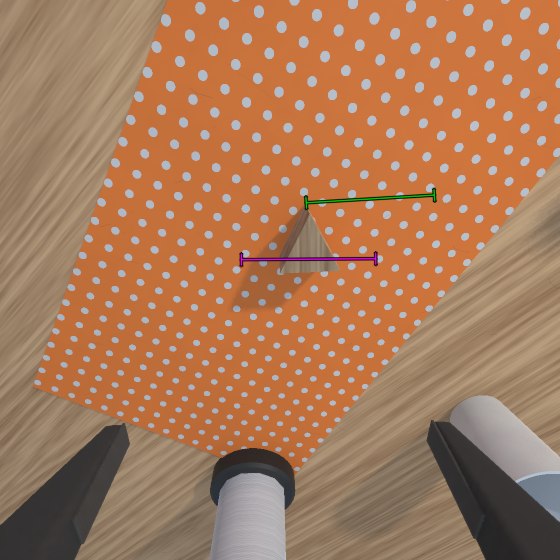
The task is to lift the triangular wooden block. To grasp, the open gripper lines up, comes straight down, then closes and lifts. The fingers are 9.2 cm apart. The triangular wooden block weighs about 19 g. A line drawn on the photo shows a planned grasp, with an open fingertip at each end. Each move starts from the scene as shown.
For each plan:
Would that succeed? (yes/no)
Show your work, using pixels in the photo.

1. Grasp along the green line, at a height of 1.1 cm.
Open fingertips: [306, 202] and [434, 195]
Way in: a finger hits the triangular wooden block at [309, 216].
Answer: no

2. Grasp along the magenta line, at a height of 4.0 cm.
Open fingertips: [241, 259] and [375, 258]
Way in: clear.
Between the pads: nothing. They close 0.3 cm short of it.
Answer: no
